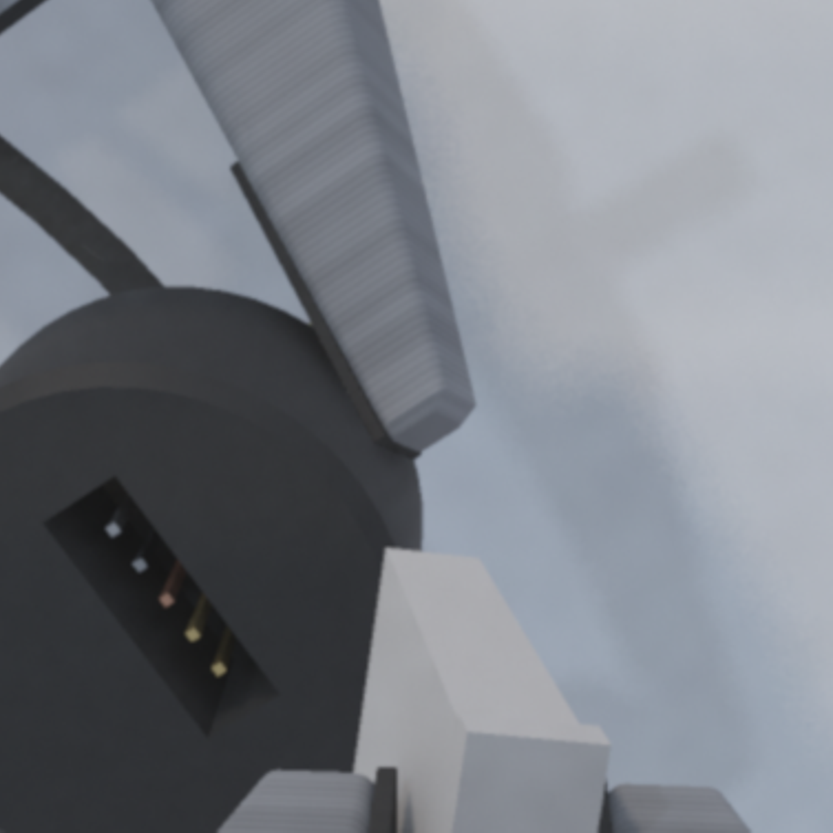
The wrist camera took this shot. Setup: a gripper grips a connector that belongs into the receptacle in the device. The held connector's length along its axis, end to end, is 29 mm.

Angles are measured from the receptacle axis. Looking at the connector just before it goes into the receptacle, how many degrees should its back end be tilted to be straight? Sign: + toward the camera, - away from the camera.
-9°

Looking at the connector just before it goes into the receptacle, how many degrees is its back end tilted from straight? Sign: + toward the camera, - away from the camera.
+9°

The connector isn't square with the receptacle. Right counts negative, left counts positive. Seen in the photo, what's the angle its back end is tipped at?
-8°

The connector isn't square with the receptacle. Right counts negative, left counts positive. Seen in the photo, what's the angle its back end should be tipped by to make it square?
8°

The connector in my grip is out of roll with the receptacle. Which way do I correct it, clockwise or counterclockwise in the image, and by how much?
Counterclockwise, by 43°.

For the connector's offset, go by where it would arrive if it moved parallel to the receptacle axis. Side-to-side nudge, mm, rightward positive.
-16 mm

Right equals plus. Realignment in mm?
-16 mm
